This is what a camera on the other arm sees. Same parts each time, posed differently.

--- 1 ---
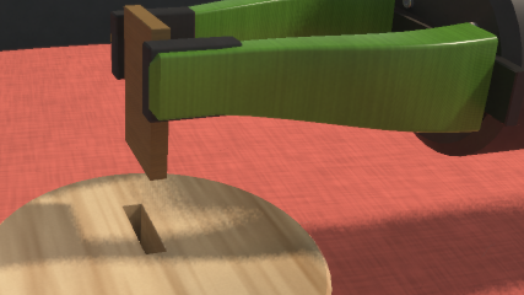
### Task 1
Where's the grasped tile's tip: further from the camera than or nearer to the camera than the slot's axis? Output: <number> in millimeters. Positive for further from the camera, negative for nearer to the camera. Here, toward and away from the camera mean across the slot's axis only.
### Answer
0
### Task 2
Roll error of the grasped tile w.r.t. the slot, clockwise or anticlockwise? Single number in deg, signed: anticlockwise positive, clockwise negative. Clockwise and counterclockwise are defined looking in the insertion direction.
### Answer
0
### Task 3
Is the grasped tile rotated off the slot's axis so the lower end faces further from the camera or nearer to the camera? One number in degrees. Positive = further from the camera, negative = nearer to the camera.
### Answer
0
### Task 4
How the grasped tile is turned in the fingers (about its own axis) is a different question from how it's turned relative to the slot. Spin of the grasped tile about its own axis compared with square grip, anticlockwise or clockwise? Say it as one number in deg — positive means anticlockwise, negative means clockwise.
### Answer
0
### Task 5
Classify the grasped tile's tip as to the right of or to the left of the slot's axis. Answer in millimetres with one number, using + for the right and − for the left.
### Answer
0
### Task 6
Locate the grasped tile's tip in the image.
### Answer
(144, 159)

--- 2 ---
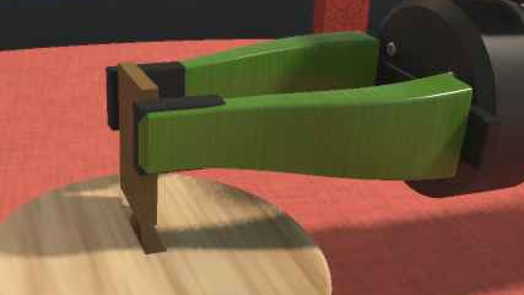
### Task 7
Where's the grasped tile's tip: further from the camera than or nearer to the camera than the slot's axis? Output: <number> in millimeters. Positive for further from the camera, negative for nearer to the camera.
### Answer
5
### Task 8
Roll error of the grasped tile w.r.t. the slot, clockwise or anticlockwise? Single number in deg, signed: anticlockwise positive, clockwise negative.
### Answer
-1
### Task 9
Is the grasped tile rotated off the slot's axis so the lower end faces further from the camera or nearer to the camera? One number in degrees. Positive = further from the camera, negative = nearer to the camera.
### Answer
-2
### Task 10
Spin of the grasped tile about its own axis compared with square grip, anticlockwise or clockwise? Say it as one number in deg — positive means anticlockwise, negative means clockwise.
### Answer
0
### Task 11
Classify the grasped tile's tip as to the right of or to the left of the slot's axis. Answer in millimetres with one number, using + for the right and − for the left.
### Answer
-2
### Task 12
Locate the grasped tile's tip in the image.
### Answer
(137, 205)

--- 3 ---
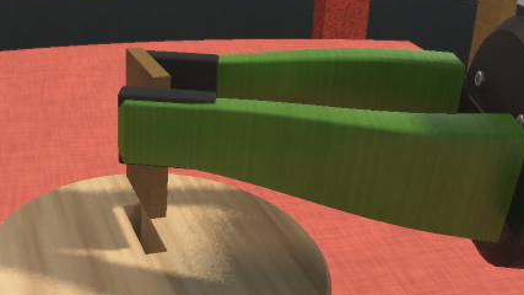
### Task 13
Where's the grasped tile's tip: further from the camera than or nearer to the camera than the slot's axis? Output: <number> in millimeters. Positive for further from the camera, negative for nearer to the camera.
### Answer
1
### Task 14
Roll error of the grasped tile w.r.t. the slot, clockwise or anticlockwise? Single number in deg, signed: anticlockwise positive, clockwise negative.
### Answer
0
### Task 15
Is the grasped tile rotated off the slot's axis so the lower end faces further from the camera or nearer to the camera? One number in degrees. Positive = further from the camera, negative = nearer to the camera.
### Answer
0
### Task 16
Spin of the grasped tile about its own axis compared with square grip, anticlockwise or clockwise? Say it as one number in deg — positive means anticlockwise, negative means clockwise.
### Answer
24
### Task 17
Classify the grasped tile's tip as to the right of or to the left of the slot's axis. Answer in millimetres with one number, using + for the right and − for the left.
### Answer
0
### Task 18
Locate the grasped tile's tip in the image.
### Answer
(145, 196)

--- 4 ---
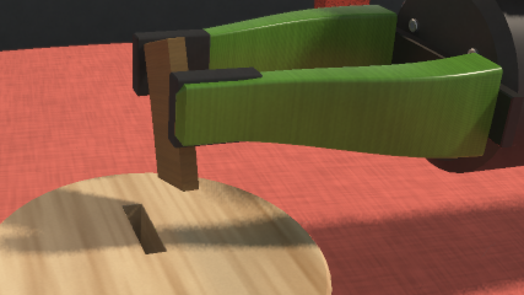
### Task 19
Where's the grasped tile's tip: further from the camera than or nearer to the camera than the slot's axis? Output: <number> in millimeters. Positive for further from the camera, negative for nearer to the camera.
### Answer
2
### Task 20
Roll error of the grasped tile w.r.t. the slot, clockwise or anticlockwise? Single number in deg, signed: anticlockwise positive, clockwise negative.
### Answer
-1
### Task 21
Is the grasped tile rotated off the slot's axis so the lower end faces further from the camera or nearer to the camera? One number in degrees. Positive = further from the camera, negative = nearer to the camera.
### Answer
-18
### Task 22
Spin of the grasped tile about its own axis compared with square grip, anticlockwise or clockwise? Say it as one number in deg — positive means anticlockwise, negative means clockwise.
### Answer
0
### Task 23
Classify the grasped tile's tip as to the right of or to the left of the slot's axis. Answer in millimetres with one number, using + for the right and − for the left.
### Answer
10
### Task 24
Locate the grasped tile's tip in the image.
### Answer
(177, 183)

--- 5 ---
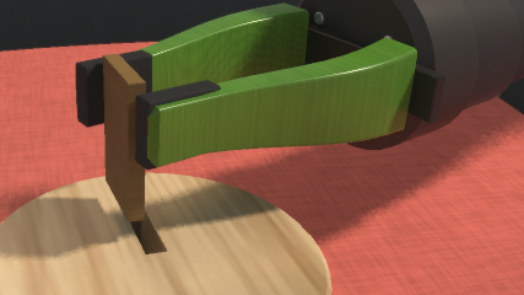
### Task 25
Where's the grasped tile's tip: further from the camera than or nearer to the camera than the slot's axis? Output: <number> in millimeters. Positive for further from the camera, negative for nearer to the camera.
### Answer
4
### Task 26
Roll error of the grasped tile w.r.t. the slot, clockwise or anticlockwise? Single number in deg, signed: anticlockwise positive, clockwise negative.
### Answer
1
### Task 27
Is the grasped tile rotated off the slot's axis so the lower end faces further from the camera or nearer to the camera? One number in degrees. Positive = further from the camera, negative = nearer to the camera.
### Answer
0
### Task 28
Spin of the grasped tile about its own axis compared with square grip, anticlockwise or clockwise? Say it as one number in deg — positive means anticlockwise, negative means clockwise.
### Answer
-16
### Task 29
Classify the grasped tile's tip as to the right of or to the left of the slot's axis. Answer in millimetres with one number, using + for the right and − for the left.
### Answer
-6
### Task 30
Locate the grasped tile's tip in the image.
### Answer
(123, 199)

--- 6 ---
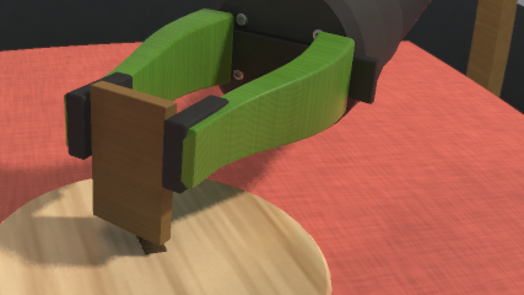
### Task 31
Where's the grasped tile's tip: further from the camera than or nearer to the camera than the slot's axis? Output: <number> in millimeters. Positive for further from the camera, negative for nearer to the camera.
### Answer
-5
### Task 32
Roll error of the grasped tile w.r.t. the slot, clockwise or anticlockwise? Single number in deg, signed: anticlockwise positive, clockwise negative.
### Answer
35
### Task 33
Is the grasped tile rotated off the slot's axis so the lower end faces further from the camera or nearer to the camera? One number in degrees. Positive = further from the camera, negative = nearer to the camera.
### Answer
-1
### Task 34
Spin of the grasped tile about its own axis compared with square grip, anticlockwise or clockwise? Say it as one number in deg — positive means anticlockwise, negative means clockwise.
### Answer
-4
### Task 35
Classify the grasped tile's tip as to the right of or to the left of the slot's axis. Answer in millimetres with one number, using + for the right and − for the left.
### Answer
-4
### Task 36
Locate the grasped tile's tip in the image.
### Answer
(130, 227)

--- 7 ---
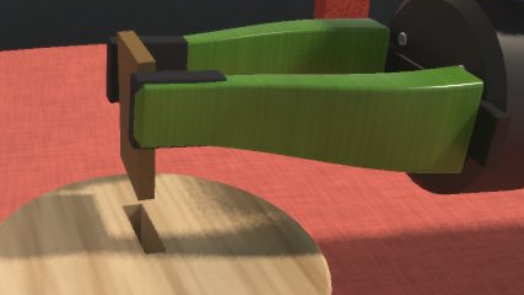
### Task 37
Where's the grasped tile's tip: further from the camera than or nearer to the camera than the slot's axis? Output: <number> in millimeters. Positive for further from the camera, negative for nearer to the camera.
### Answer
6
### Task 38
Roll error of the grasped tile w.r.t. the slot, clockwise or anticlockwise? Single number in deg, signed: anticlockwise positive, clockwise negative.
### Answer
-3
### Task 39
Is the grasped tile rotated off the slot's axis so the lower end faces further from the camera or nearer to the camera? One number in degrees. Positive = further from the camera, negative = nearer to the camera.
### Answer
3
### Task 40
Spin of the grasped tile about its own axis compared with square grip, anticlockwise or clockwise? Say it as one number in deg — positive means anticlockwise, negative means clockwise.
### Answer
0
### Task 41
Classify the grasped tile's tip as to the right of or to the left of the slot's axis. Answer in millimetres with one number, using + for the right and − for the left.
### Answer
-2
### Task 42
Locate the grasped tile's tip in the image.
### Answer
(136, 177)

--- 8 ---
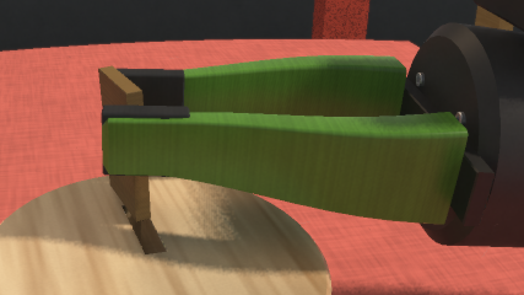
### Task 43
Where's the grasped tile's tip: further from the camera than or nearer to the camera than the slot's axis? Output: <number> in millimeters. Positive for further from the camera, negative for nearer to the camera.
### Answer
14
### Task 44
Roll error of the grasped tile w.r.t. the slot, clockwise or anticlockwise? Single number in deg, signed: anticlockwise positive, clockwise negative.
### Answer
5
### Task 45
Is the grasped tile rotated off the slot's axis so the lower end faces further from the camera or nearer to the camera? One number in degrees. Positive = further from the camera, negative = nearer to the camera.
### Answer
0
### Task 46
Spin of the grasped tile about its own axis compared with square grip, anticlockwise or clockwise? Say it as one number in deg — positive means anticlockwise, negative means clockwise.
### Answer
22
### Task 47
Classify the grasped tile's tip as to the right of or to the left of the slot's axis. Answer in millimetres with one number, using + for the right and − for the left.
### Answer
-5
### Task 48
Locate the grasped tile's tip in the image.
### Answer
(129, 201)
